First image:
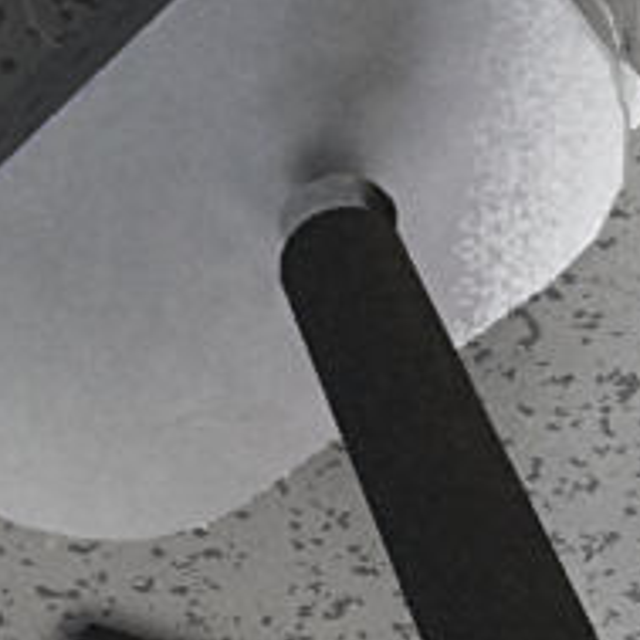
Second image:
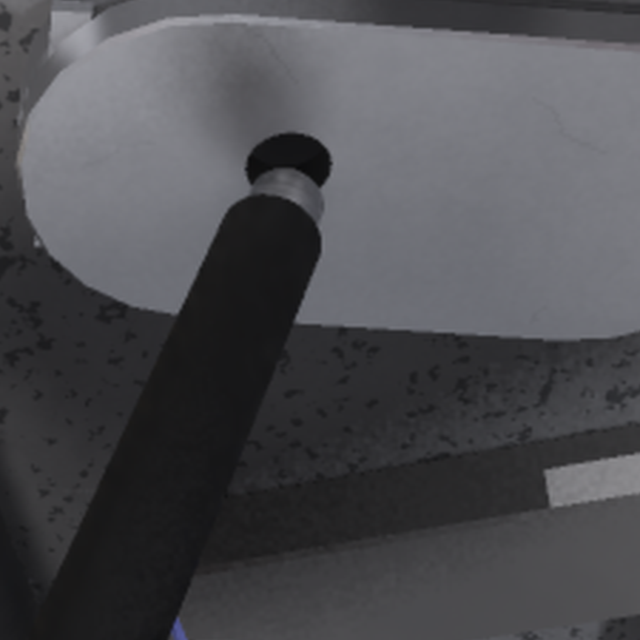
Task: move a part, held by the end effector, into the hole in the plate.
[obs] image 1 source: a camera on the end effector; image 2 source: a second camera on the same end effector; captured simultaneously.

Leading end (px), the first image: (323,219)
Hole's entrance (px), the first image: (346,216)
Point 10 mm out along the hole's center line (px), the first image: (337,319)
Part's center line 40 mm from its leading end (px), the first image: (501,623)
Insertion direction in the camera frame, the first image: [-0.04, -0.78, 0.62]
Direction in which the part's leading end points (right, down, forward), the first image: [-0.33, -0.65, 0.68]
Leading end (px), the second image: (287,199)
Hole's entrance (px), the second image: (288,166)
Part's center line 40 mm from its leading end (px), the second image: (143,534)
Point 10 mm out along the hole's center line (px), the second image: (295,254)
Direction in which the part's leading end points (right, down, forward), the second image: [0.29, -0.67, 0.69]
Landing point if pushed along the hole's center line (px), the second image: (286,184)
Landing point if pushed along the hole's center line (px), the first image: (324,201)

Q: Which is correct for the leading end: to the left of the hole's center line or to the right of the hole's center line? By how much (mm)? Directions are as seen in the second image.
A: 0 mm

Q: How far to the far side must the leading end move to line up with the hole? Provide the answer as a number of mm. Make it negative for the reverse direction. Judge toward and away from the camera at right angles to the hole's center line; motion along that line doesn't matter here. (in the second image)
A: -2

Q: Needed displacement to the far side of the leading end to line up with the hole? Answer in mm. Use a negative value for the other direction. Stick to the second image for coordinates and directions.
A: -2

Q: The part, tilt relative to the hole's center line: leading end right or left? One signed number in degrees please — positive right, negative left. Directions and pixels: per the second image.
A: 16

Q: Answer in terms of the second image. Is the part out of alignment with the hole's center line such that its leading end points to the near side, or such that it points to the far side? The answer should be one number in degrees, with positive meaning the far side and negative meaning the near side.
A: 10
